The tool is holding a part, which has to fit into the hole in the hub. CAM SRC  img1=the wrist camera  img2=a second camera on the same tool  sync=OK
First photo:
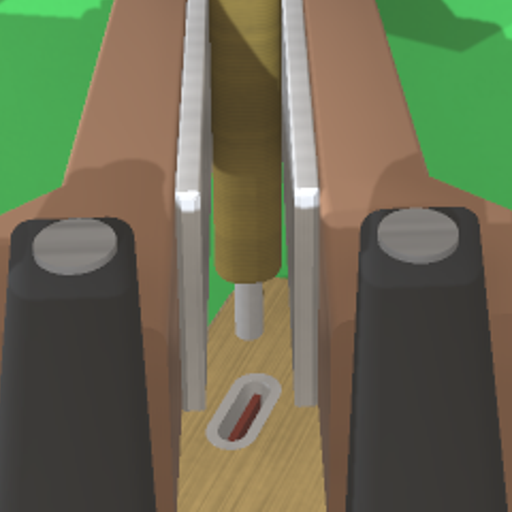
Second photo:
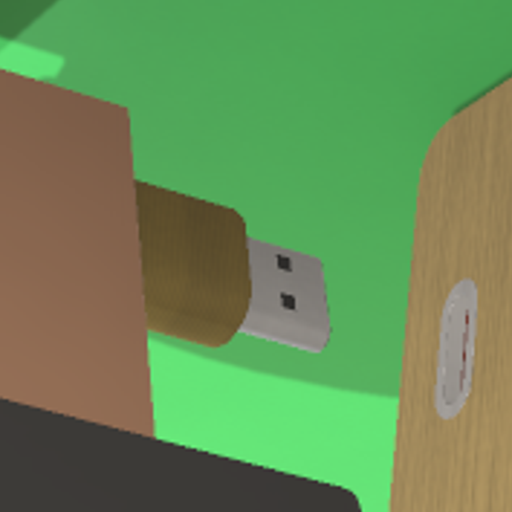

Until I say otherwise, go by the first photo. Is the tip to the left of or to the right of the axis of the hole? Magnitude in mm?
right, 1 mm

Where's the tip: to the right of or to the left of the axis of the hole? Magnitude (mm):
right, 1 mm

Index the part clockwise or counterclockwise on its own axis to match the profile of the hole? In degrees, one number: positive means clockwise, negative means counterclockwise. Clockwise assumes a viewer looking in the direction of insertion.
23

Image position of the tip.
(249, 312)

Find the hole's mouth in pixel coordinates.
(244, 410)

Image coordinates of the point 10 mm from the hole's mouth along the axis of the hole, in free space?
(243, 324)

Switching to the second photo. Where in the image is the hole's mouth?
(456, 348)

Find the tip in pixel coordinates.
(319, 305)

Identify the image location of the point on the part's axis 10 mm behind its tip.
(192, 268)

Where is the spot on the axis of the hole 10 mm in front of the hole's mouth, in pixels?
(334, 313)

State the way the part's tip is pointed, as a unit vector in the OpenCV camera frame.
[0.92, 0.26, 0.28]

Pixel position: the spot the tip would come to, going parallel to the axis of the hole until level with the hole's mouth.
(461, 346)

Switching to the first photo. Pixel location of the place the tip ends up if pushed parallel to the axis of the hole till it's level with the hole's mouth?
(250, 411)

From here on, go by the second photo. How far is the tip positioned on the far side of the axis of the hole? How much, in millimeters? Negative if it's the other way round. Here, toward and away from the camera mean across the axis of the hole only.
-1

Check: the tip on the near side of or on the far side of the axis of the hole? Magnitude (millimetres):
near side, 1 mm
